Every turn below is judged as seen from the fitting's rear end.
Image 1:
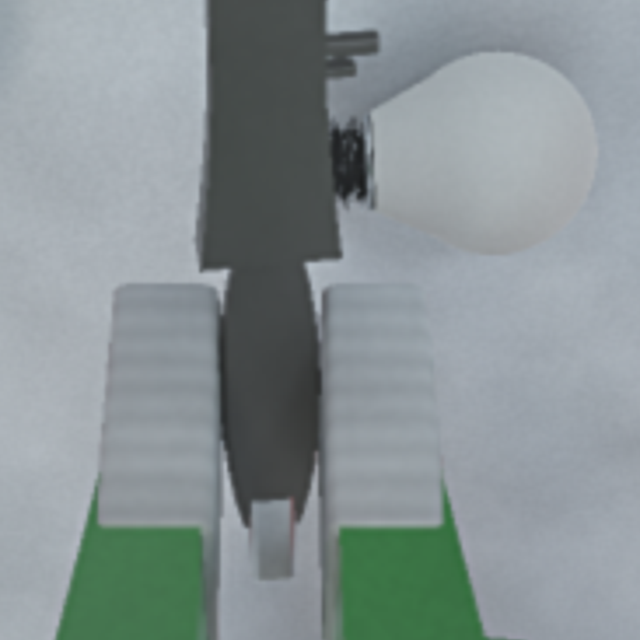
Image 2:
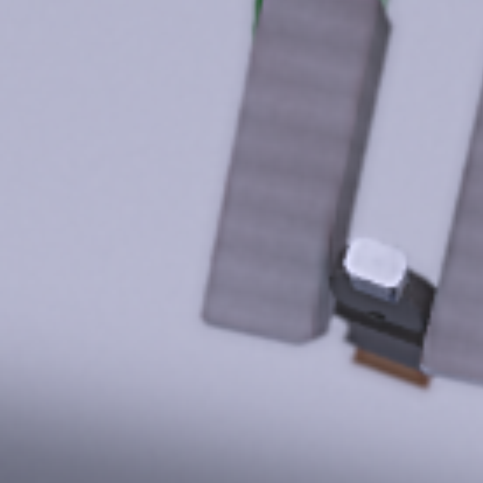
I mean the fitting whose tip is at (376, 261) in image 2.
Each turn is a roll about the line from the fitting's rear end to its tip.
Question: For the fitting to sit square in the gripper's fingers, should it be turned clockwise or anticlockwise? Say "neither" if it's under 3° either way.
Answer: clockwise
